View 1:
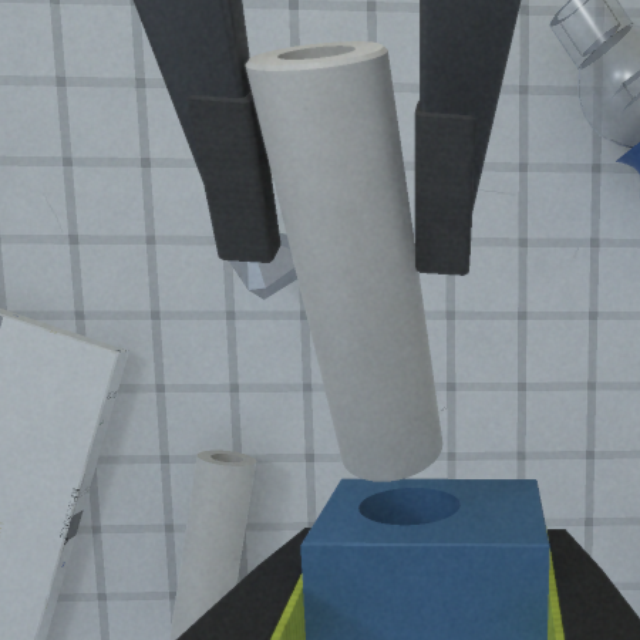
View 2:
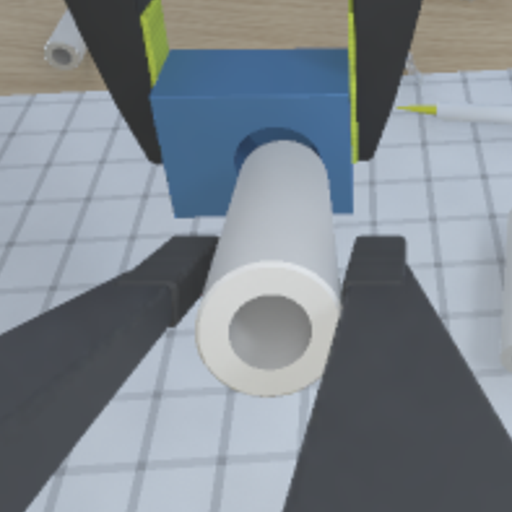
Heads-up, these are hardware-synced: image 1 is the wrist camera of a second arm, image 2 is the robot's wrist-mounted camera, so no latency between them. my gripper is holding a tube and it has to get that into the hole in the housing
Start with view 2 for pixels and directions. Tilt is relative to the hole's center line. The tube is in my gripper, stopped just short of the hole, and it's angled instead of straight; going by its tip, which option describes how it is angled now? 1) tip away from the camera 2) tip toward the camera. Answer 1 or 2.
1

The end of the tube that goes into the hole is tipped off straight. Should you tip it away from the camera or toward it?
toward

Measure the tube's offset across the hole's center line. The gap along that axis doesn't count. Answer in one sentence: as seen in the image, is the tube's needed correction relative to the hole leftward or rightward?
Its needed correction is leftward.

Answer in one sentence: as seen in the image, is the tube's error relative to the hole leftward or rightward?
Its error is rightward.

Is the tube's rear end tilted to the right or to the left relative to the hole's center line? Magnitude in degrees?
1 degree right

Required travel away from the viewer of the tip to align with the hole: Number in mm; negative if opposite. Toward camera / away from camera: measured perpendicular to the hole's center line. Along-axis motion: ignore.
+4.6

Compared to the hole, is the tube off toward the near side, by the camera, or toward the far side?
Toward the near side, 4.6 mm.

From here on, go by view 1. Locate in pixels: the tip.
[392, 448]

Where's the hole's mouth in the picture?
[409, 505]

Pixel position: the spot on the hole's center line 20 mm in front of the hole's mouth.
[408, 414]

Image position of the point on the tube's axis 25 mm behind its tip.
[372, 341]

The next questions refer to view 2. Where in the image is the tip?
[283, 183]

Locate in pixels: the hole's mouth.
[278, 163]

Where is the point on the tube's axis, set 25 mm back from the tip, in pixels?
[280, 218]

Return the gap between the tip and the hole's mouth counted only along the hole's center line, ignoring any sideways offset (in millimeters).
14.0

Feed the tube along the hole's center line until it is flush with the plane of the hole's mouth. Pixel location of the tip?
[288, 149]

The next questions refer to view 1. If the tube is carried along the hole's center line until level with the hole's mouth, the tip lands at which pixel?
[393, 512]
